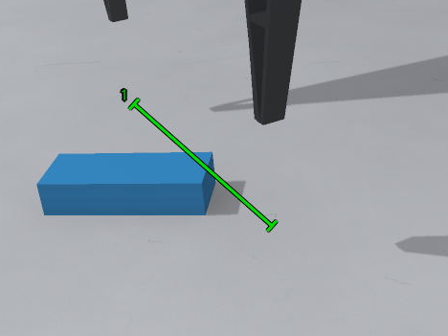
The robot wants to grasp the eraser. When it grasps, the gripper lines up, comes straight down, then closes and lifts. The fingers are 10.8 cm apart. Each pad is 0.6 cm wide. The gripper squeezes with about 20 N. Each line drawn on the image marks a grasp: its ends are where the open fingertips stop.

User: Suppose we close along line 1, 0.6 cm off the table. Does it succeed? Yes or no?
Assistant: No
